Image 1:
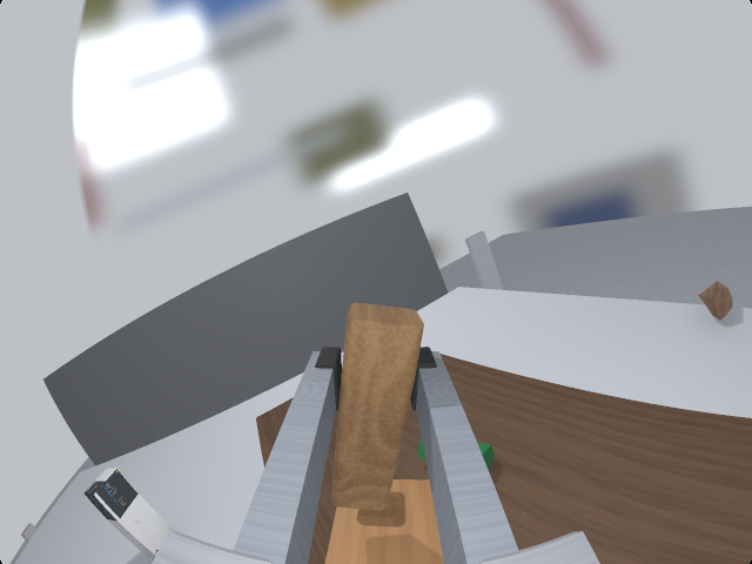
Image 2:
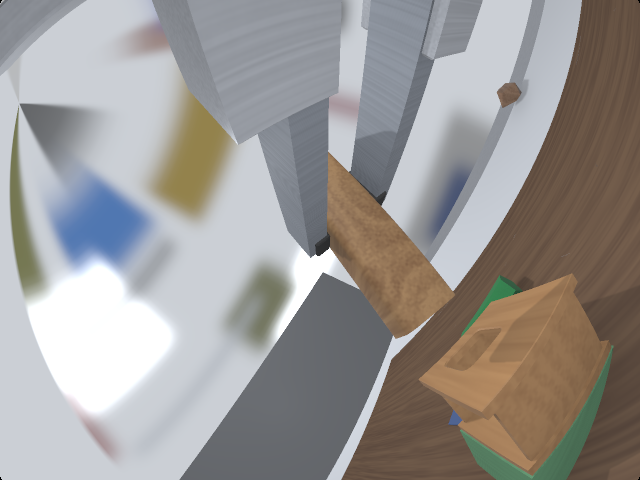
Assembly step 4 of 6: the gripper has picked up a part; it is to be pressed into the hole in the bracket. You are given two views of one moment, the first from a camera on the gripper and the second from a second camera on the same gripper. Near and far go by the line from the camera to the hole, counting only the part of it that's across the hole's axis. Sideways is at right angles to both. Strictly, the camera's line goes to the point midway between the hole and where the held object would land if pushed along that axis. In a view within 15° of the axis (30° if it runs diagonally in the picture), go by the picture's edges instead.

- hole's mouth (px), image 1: (382, 507)
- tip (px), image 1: (360, 489)
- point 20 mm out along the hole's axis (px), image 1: (384, 487)
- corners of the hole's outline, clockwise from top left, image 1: (361, 489), (404, 491), (405, 526), (357, 523)
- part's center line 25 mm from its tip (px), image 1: (365, 453)
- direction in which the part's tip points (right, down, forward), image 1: [-0.12, 0.98, 0.13]
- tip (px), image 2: (424, 318)
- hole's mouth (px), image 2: (472, 347)
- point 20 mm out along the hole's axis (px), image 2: (447, 316)
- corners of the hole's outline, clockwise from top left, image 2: (476, 329), (503, 326), (466, 370), (443, 365)
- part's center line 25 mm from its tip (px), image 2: (388, 270)
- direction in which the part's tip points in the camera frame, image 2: [0.53, 0.74, -0.42]
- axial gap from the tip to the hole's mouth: 28.9 mm
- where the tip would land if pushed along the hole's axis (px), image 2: (465, 367)
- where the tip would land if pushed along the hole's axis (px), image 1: (360, 519)
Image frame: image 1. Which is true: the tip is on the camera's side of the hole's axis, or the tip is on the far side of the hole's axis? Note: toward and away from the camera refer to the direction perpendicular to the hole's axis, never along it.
camera's side
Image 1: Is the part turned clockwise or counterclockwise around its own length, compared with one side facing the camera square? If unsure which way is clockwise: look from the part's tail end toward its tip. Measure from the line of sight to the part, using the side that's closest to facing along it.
counterclockwise
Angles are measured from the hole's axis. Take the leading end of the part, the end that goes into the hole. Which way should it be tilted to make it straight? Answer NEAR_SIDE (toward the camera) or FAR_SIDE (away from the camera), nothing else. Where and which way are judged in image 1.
FAR_SIDE
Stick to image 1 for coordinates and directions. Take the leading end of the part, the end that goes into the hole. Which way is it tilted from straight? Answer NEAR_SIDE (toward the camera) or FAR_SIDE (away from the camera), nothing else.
NEAR_SIDE
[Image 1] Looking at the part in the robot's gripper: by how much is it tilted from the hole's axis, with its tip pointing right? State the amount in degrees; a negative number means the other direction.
-5
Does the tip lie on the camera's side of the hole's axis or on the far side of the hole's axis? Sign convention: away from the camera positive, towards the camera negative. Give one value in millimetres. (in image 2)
-12.5
